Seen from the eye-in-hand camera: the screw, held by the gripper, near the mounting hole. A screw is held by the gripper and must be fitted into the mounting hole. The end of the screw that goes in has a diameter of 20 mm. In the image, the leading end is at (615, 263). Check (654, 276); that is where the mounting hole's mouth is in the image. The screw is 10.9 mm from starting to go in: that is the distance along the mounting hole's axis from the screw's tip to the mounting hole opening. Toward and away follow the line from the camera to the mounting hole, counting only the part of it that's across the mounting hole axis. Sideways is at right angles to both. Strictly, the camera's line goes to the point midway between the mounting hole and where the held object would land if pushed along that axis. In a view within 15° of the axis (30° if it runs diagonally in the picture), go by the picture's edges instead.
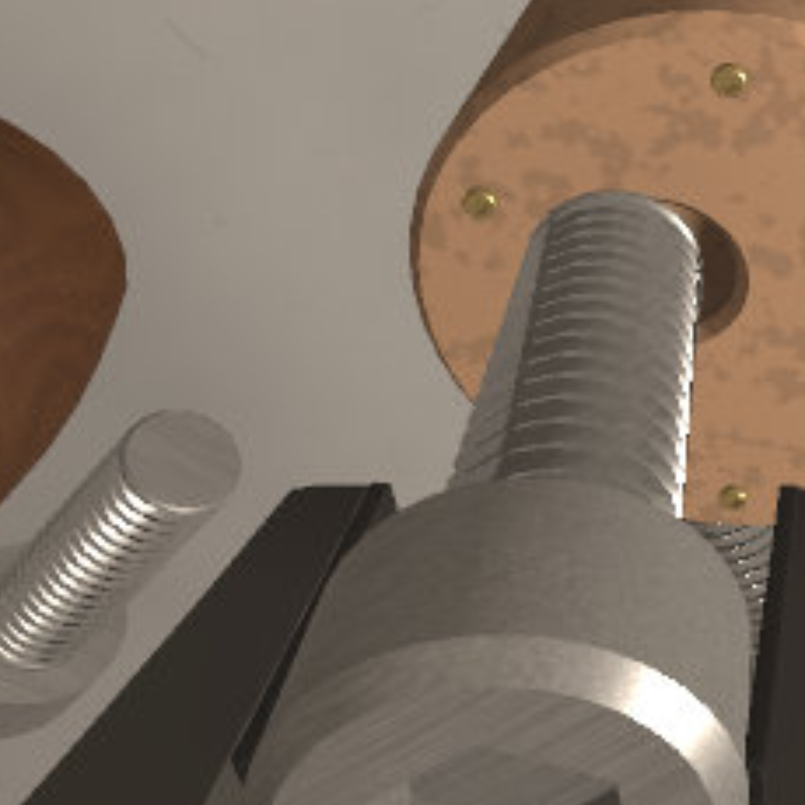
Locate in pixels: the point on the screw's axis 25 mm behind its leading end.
(589, 393)

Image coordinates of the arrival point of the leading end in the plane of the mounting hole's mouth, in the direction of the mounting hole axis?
(634, 209)

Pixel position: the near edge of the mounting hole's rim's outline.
(675, 213)

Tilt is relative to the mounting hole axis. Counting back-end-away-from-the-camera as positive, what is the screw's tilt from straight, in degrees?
-8.4 degrees

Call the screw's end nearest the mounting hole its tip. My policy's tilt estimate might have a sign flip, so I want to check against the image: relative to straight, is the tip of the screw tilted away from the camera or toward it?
The tip is tilted away from the camera.

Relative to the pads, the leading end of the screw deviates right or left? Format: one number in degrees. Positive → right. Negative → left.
-6.9

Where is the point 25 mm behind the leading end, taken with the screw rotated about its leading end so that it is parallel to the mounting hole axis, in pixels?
(561, 417)

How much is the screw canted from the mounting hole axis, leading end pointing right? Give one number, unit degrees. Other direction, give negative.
-4.3

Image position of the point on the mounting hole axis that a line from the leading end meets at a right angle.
(637, 331)

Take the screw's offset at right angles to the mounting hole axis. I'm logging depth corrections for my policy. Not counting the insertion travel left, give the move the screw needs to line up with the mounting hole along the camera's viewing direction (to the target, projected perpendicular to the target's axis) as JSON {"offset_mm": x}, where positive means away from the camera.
{"offset_mm": 9}

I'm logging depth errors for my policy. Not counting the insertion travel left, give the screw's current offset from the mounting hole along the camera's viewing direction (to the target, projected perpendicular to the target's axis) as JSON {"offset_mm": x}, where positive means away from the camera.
{"offset_mm": -9}
